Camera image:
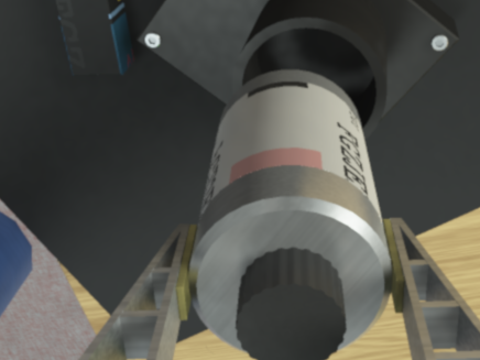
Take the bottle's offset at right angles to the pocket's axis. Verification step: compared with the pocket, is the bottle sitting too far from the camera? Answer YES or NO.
YES
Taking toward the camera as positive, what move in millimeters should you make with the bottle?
5.3 mm
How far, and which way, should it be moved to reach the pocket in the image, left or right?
2.6 mm right
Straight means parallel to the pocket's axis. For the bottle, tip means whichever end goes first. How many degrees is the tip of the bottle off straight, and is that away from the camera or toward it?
3.8°, away from the camera
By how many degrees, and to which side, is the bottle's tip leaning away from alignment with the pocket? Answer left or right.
6.3 degrees, left
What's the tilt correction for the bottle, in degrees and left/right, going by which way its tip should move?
6.3° right
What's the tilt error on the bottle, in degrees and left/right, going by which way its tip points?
6.3° left
